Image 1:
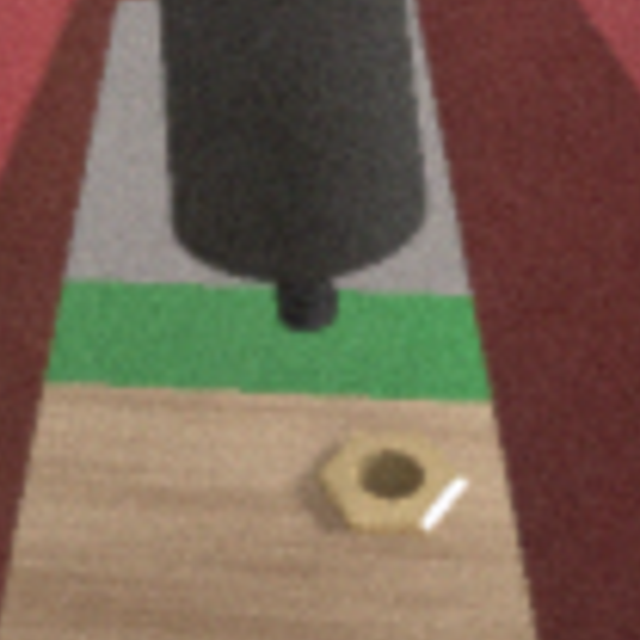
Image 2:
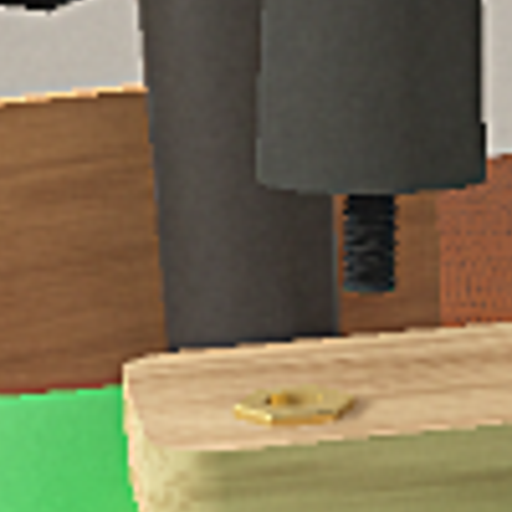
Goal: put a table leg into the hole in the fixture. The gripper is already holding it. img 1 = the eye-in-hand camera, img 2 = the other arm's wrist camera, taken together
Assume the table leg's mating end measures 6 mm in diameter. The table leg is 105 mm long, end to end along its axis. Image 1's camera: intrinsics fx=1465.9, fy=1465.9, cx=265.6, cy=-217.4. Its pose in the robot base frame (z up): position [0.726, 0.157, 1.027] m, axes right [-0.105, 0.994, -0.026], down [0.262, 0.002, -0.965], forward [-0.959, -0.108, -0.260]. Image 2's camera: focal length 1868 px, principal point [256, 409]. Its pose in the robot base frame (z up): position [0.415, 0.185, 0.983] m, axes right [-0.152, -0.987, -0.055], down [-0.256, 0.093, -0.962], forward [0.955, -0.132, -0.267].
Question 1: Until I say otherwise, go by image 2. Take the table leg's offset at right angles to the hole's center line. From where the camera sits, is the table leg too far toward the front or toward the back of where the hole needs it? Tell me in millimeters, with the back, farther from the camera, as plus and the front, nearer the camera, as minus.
-4 mm
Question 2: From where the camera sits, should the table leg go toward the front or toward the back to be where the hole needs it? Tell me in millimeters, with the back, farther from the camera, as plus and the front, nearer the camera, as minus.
+4 mm
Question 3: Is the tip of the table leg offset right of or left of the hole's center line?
right
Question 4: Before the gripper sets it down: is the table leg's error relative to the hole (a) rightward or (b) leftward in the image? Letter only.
a
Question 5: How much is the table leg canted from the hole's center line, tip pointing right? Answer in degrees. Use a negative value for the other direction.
-3
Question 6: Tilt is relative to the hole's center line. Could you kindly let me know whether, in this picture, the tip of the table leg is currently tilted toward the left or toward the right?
The tip is tilted toward the left.
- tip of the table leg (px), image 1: [307, 315]
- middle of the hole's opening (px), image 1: [390, 474]
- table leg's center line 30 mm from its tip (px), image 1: [284, 26]
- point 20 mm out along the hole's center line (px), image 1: [389, 286]
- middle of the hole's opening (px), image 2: [293, 399]
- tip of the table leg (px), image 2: [369, 288]
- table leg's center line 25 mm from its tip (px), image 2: [371, 48]
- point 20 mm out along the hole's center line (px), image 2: [284, 219]
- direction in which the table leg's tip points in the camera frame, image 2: [0.01, 0.97, 0.25]
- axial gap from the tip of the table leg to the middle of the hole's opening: 13 mm
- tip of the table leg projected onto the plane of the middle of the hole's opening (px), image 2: [374, 405]
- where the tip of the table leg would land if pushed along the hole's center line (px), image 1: [310, 430]
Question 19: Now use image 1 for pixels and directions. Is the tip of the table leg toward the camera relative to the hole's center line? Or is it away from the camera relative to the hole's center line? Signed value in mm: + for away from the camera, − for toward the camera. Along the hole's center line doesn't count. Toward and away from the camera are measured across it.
6
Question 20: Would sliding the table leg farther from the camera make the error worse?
Yes
